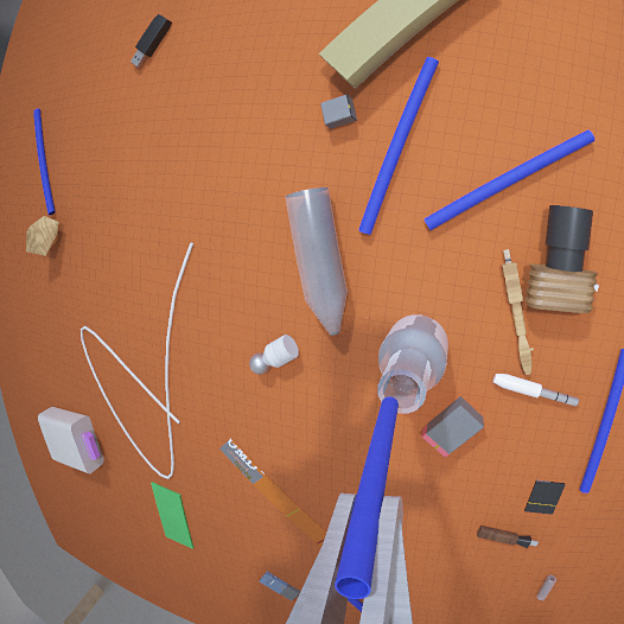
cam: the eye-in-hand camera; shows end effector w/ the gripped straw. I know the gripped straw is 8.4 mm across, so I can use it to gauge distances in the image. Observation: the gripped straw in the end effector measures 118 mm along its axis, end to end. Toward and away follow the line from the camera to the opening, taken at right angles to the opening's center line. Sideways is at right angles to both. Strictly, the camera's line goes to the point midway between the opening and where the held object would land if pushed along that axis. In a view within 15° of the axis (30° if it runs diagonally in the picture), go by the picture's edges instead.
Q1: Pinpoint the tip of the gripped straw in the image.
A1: (389, 404)
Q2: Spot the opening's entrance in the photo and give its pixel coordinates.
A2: (401, 392)
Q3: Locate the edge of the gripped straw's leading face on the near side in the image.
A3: (392, 397)
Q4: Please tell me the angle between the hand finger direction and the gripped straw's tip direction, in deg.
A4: 17.9°
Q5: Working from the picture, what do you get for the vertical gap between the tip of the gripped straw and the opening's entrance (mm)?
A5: 3.5 mm
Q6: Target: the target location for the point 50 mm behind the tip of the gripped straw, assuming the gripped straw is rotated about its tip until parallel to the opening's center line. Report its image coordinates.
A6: (368, 462)
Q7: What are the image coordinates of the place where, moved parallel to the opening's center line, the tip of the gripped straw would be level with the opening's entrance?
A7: (391, 401)
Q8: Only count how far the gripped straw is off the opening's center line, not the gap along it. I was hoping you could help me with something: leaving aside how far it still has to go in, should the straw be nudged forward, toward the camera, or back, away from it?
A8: forward
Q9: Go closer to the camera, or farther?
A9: Closer.
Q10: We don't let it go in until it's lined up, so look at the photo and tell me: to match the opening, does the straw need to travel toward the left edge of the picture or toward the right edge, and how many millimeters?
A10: Toward the right edge, 3.2 mm
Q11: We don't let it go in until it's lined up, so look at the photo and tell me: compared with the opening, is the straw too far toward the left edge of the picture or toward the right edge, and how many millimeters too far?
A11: Toward the left edge, 3.2 mm
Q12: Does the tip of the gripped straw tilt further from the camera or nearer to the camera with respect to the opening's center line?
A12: further
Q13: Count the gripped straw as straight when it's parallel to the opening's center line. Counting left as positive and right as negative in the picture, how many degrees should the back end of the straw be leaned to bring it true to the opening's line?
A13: 3.0°
